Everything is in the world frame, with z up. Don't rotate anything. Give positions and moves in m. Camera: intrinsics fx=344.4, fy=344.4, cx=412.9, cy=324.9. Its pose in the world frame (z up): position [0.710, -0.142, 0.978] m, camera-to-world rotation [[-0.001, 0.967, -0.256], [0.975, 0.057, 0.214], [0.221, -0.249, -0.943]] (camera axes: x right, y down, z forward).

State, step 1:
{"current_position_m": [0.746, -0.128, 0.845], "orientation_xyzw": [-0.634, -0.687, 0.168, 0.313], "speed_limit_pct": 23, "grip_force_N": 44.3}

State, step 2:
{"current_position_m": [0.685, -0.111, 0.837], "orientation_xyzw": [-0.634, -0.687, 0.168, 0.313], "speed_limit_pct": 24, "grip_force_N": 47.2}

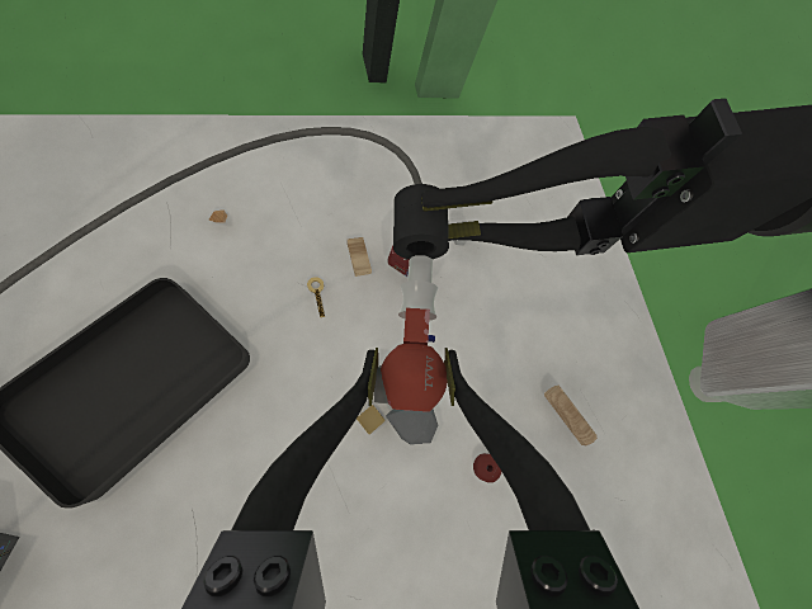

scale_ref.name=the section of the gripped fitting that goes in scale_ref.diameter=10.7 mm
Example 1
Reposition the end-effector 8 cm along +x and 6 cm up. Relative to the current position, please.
[0.080, 0.000, 0.060]
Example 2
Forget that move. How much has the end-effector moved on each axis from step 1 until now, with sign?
[-0.061, 0.017, -0.008]
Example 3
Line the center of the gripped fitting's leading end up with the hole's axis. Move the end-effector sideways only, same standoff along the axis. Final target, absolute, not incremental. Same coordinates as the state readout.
[0.685, -0.112, 0.841]
